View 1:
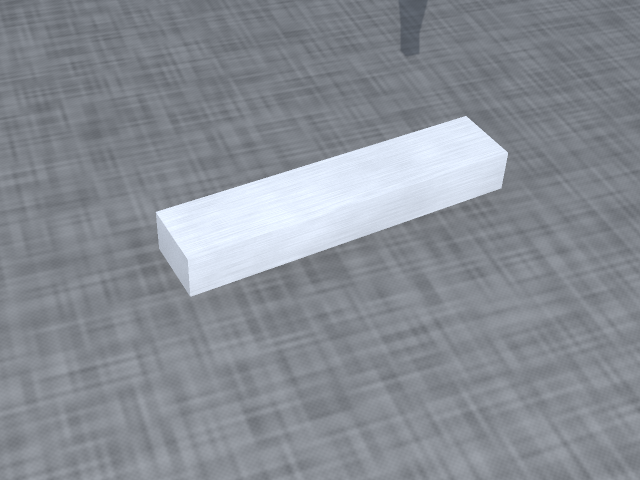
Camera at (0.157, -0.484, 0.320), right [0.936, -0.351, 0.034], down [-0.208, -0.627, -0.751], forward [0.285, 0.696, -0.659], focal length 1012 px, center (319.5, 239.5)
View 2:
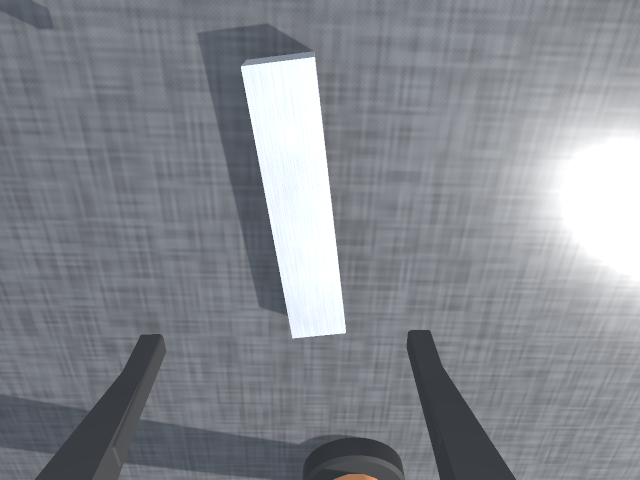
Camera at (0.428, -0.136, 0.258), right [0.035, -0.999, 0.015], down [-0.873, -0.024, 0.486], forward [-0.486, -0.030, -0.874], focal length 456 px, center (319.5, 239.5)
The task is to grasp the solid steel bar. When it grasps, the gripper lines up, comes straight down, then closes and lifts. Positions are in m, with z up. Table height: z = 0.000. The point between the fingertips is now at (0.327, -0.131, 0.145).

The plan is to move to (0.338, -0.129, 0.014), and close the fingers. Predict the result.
It swings in the fingers, since they grip too far from its center of mass.
